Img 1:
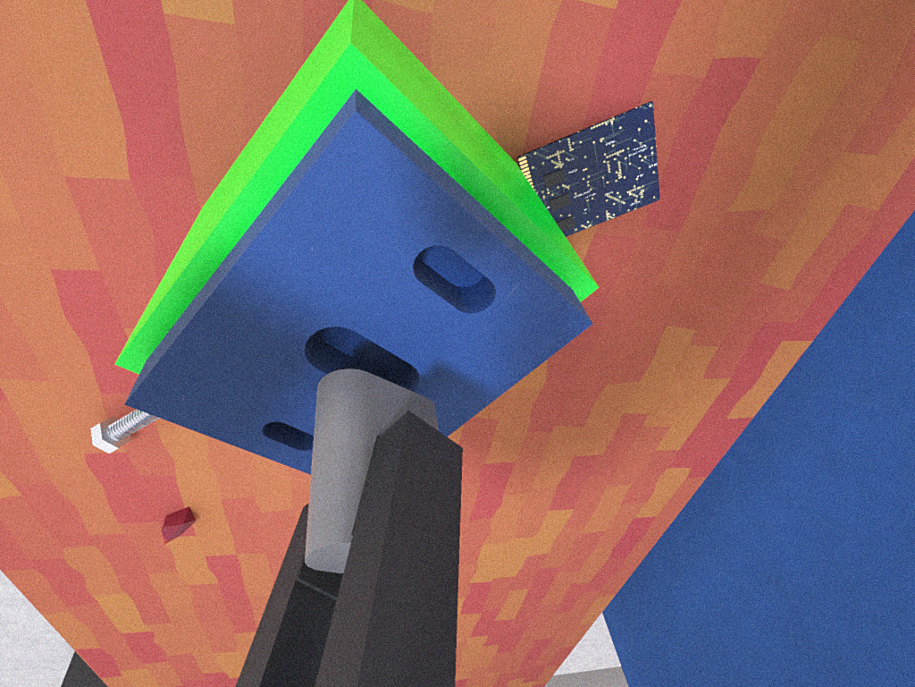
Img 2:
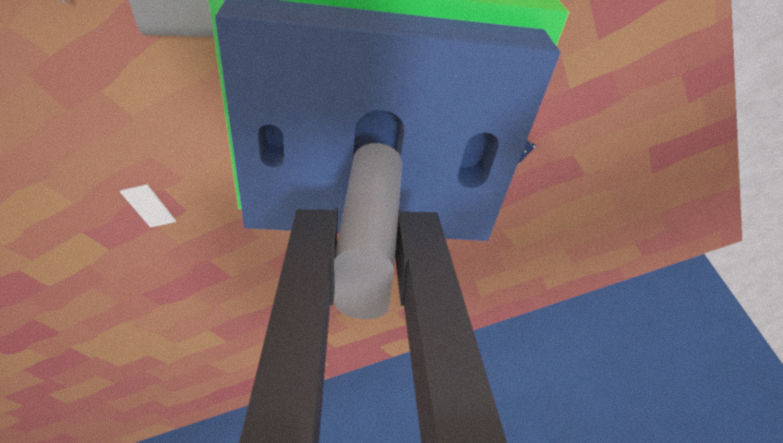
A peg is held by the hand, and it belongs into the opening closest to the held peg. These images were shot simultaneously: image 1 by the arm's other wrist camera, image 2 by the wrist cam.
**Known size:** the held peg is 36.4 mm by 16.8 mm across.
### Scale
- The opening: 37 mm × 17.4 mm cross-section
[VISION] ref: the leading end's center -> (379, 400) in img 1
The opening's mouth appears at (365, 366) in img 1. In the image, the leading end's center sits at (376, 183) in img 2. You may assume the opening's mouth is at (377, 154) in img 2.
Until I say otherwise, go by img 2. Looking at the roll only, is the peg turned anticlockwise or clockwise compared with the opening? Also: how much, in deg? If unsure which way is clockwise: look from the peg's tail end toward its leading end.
anticlockwise, 3°

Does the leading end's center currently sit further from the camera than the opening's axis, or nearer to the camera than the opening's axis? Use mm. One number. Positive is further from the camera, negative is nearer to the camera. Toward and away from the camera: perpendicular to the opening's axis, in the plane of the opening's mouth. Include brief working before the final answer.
Img 2: leading end at (376, 183), opening at (377, 154)
Img 1: leading end at (379, 400), opening at (365, 366)
Let g be the gap along the axis, d the offset away from img 2's camera, and s the offset to the right in img 2
s ≈ -0.7 mm
In img 2 it looks 10.3 mm out along the axis: 0.59 g + 0.81 d = 10.3
In img 1 it looks 3.9 mm across the axis (right is positive): 0.85 d + 0.52 s = 3.9
Solving: g = 10.6 mm, d = 5.0 mm
Answer: 5.0

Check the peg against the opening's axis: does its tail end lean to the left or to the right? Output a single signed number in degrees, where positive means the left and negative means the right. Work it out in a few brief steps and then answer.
Leading end at (376, 183)
30 mm back along its center line: (367, 249)
If it were straight, that would be at (378, 245)
The difference has a component of 10.9 px to the left
At about 3.22 px/mm, that's 10.9 / 3.22 = 3.4 mm
Its tail end leans asin(3.4 / 30) = 7° that way, so its leading end points to the right
Answer: 7

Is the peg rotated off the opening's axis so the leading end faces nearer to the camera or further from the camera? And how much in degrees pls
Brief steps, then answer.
Leading end at (376, 183)
30 mm back along its center line: (367, 249)
If it were straight, that would be at (378, 245)
The difference has a component of 4.3 px further from the camera
At about 2.17 px/mm, that's 4.3 / 2.17 = 2.0 mm
Its tail end leans asin(2.0 / 30) = 4° that way, so its leading end points nearer to the camera
Answer: nearer, 4°
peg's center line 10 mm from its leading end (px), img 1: (380, 431)
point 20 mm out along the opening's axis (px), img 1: (365, 419)
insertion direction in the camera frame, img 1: [-0.15, -0.64, 0.75]
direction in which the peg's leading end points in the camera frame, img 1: [-0.13, -0.74, 0.66]
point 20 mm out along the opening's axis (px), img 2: (378, 190)
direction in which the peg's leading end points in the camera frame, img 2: [0.07, -0.74, 0.67]
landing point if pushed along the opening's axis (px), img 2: (375, 165)
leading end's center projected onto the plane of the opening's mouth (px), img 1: (378, 374)

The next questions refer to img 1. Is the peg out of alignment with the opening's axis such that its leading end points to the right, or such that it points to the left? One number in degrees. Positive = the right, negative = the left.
0

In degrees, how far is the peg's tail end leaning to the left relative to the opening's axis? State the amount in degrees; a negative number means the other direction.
0
